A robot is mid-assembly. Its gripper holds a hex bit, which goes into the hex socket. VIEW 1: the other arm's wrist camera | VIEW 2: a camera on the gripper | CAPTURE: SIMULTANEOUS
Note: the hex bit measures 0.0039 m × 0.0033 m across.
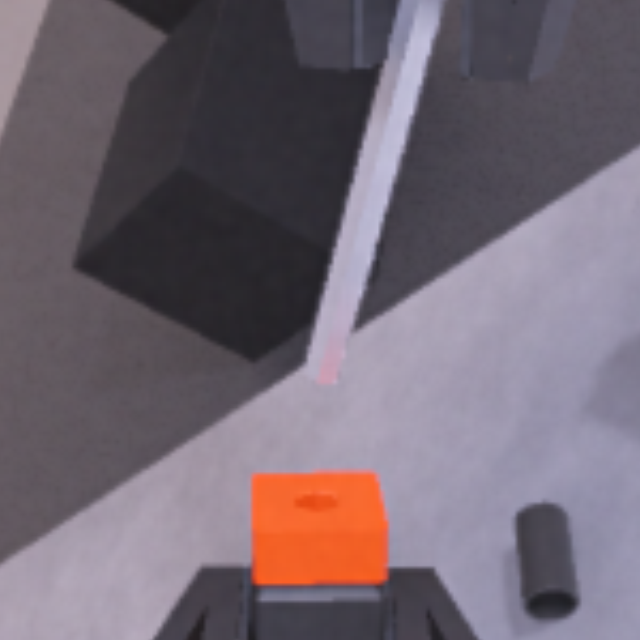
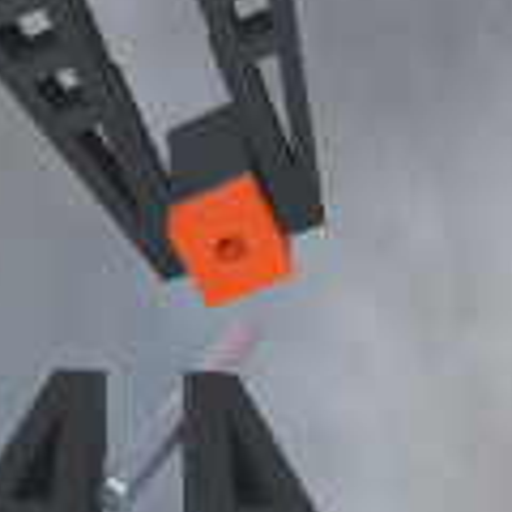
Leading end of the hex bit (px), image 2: (249, 329)

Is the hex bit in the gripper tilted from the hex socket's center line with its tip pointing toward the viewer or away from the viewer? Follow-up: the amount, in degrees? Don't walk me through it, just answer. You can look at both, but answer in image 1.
Away, 18°
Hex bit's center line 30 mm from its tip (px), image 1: (394, 106)
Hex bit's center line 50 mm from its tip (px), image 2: (124, 481)
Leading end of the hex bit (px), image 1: (321, 375)
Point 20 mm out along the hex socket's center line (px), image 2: (237, 325)
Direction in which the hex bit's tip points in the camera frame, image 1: [-0.20, 0.71, 0.67]
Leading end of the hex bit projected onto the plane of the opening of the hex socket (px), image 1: (320, 475)
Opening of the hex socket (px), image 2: (231, 251)
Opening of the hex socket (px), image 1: (317, 500)
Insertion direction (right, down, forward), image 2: [0.02, -0.49, 0.87]
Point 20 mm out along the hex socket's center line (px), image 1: (318, 307)

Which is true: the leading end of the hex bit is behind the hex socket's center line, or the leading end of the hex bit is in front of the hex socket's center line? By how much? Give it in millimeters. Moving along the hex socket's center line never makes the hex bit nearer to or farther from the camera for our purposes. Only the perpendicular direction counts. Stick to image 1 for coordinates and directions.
Behind, 6 mm

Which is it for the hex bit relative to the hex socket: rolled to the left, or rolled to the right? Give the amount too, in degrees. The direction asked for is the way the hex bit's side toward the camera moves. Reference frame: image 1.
Hard to tell from this view: somewhere between 48° left and 9° left. A closer look or another angle would help.
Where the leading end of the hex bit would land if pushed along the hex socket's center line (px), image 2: (245, 289)

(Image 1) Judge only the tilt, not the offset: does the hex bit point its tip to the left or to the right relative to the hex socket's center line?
Left
